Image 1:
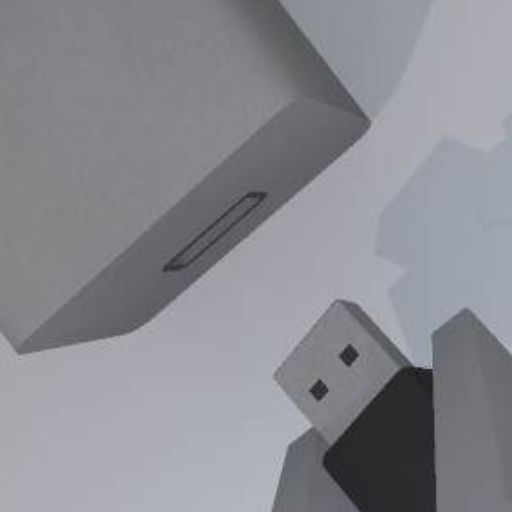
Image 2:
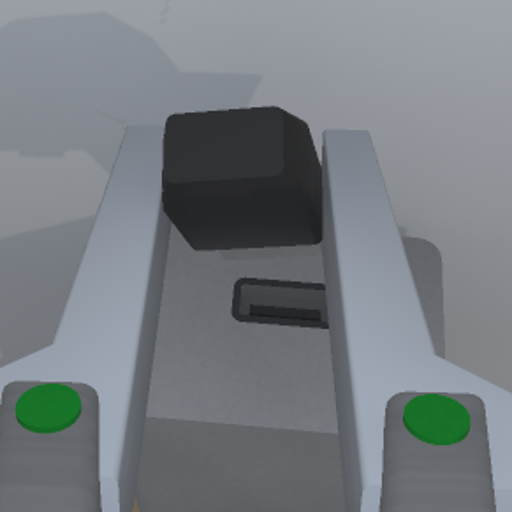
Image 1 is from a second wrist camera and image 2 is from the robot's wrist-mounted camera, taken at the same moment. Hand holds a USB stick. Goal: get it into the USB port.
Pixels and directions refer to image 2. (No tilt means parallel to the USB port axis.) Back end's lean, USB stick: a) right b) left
b
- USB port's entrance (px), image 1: (214, 232)
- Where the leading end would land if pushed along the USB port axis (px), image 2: (269, 311)
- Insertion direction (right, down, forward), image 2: [0.01, 0.61, 0.79]
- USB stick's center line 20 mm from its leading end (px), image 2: (244, 184)
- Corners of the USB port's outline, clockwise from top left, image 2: (241, 284), (332, 291), (331, 322), (238, 314)
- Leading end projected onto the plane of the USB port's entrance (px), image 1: (223, 219)
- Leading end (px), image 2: (273, 240)
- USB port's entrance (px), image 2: (286, 302)
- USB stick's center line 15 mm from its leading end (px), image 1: (396, 434)
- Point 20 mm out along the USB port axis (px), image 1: (319, 370)
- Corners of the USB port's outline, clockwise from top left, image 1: (168, 265), (246, 197), (261, 198), (185, 264)
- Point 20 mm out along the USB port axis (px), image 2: (293, 217)
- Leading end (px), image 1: (313, 339)
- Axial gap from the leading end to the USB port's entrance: 0.017 m
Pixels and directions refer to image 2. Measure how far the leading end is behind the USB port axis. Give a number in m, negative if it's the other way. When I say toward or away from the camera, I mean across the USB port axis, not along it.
-0.002
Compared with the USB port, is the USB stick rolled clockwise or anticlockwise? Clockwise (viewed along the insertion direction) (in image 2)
Anticlockwise
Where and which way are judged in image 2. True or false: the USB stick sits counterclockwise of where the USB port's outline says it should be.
True.
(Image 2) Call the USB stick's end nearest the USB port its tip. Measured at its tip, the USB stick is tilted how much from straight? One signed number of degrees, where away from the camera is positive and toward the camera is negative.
+17.2°
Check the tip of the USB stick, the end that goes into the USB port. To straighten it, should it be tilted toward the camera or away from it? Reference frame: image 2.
Toward the camera
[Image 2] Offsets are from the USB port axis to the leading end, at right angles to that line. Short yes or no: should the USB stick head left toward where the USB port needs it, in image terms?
No
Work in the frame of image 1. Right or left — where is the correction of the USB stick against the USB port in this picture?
Left
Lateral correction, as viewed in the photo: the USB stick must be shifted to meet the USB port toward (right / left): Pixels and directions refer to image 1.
Left
